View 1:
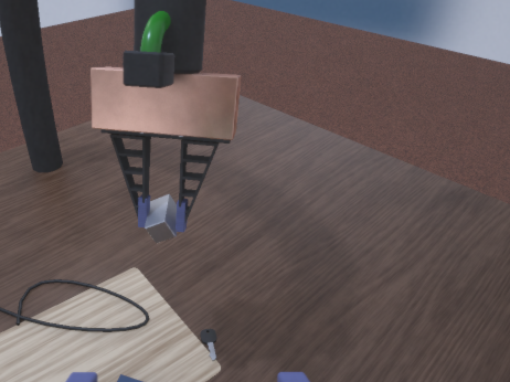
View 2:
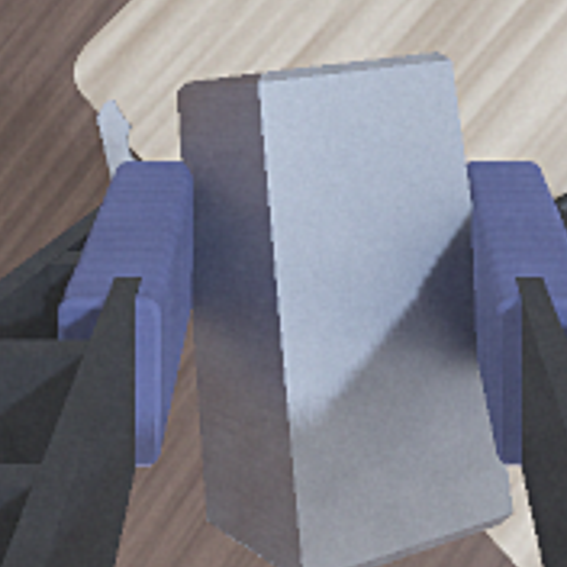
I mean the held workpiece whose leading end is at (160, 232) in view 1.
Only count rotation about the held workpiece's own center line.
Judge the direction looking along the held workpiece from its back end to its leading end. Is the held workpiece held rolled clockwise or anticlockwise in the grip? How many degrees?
clockwise, 27°
